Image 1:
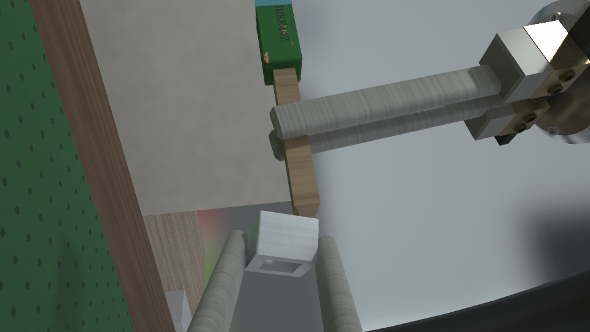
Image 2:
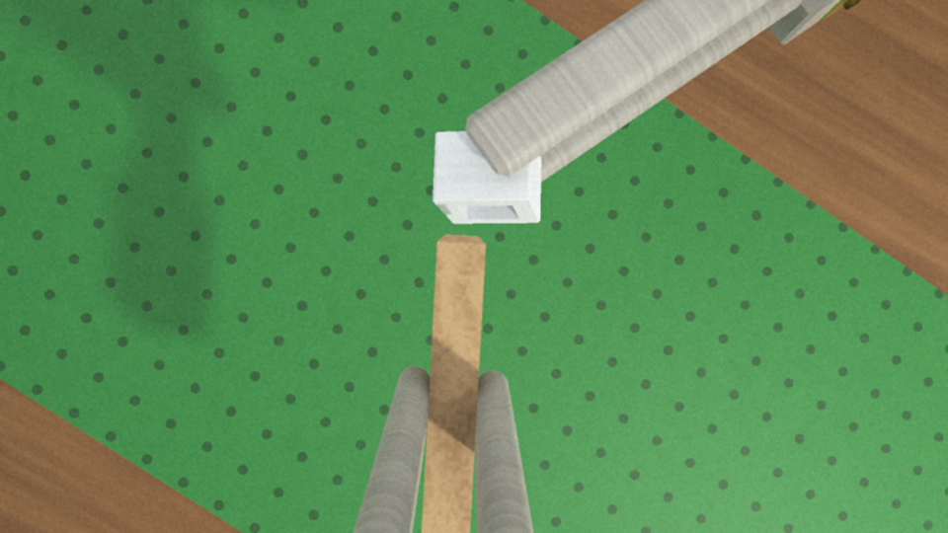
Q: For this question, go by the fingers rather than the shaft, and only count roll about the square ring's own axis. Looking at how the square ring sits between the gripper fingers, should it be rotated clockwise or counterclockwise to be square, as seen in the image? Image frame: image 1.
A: Counterclockwise
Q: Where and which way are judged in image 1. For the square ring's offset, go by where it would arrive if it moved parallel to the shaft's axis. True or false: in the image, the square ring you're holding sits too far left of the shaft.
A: True
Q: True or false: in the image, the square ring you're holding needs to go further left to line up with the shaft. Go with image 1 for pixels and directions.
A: False
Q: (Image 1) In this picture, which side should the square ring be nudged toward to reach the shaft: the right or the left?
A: It should be nudged toward the right.
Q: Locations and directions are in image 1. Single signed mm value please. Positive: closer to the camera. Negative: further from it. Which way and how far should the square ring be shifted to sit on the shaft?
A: -6.4
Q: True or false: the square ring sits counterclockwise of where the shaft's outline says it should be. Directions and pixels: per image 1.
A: False.
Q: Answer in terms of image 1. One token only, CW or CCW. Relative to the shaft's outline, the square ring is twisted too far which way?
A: CW
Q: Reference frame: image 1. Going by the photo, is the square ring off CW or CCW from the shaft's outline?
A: It's off 14° CW.
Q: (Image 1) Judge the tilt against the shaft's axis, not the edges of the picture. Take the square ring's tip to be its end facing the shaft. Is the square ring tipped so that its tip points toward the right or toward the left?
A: Its tip points toward the right.
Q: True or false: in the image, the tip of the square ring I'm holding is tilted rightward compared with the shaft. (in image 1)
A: True
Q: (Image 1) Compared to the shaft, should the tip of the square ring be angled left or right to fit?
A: Left.
